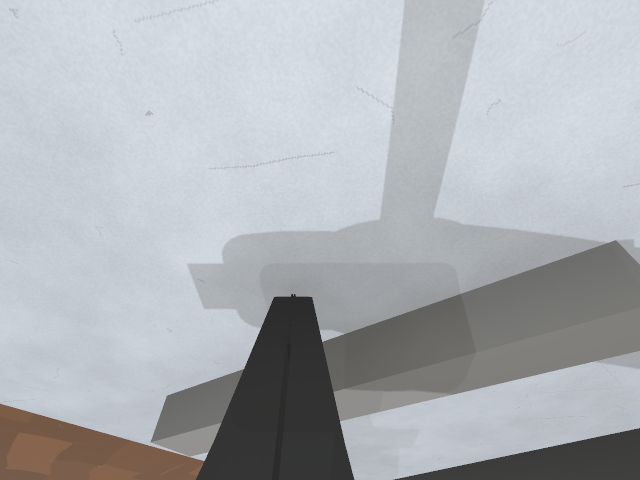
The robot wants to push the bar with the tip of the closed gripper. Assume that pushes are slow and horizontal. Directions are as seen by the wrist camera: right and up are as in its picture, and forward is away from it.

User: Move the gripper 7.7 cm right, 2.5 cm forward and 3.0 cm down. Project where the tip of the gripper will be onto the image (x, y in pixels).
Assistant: [485, 366]

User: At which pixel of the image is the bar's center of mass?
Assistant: [346, 377]

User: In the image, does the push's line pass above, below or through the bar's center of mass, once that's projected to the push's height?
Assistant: Above it

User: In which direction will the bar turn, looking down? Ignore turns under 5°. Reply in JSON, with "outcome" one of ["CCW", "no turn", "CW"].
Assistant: {"outcome": "CW"}
